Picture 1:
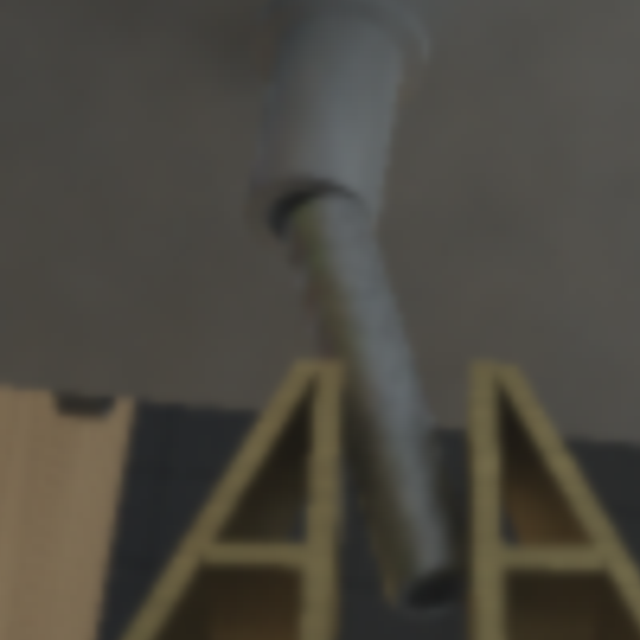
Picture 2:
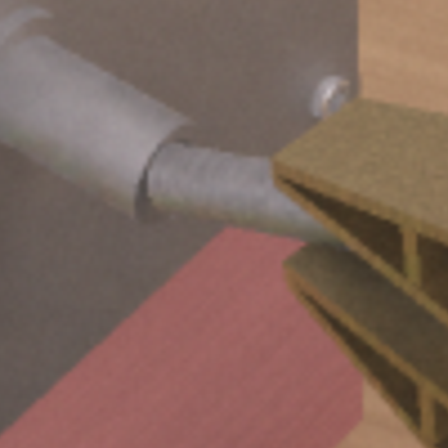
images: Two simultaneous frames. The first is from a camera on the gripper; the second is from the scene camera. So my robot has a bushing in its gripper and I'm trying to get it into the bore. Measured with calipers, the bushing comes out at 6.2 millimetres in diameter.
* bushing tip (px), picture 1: (325, 223)
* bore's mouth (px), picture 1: (309, 221)
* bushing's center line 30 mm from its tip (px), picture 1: (429, 573)
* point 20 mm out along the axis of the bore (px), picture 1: (270, 441)
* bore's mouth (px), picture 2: (170, 174)
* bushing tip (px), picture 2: (171, 178)
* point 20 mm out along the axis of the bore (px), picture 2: (353, 278)
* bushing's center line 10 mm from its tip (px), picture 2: (259, 195)
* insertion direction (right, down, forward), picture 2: [-0.78, -0.49, 0.39]
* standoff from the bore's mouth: 1 mm
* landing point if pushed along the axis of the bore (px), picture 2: (159, 172)
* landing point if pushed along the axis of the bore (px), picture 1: (327, 210)
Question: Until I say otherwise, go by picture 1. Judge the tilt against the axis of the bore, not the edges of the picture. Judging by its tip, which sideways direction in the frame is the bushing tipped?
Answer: Left
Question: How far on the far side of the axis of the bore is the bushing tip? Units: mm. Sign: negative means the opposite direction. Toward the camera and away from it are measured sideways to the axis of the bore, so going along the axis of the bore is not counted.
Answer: -2
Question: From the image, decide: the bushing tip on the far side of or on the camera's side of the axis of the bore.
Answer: camera's side
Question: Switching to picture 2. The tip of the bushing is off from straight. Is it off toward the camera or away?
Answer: away
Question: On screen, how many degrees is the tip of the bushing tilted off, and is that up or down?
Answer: 14°, down
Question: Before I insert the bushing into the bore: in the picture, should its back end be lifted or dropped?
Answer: Dropped
